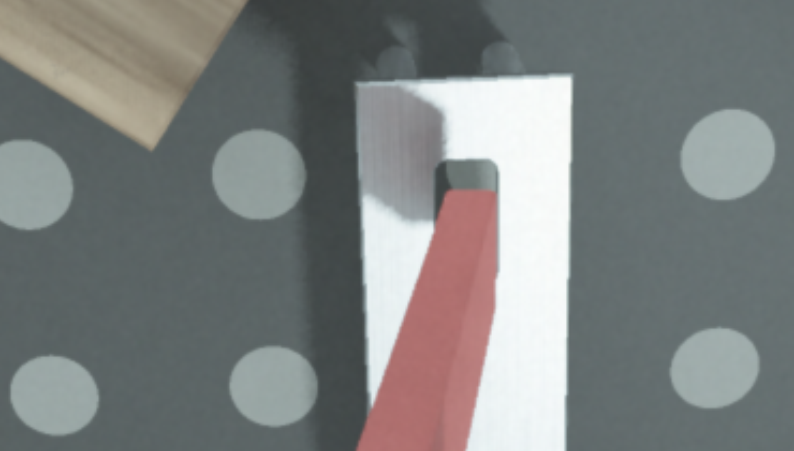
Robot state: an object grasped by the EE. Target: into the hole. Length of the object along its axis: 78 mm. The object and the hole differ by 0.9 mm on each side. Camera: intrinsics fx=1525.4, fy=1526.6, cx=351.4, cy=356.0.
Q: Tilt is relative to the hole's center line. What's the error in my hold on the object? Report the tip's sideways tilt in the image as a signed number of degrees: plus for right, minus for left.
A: 10°
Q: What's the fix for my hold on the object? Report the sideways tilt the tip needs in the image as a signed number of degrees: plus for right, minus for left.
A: -10°
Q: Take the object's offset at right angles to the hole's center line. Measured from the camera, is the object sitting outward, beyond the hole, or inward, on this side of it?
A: Inward
